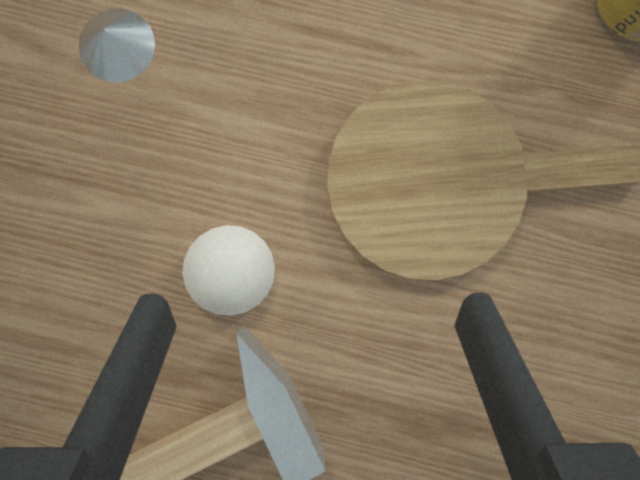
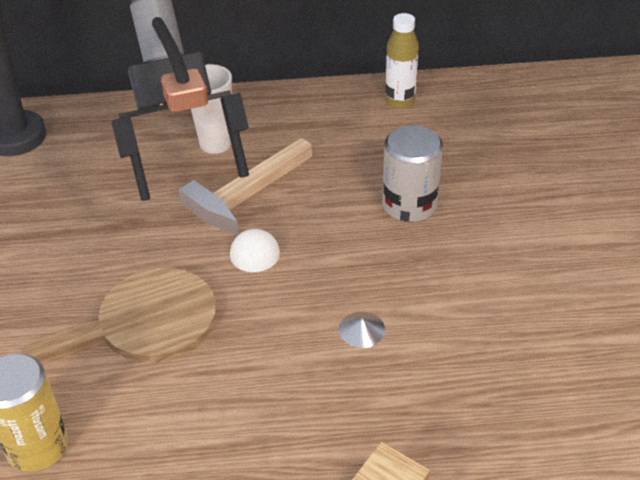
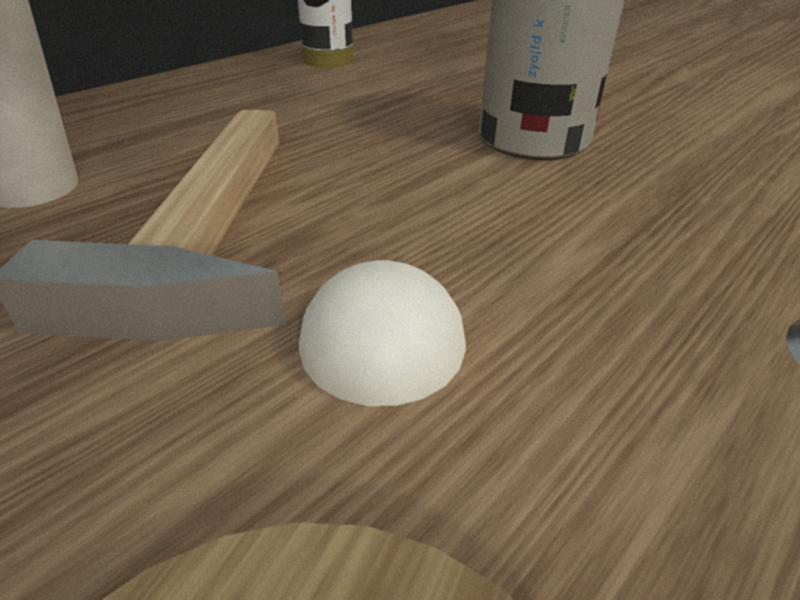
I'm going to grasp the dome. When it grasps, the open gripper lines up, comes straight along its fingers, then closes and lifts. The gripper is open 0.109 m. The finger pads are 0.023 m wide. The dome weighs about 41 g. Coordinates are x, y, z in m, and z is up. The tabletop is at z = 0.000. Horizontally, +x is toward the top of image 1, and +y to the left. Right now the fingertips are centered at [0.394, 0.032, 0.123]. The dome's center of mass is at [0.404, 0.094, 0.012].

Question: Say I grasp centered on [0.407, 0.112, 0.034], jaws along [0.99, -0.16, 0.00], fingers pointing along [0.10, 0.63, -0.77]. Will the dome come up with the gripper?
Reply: No
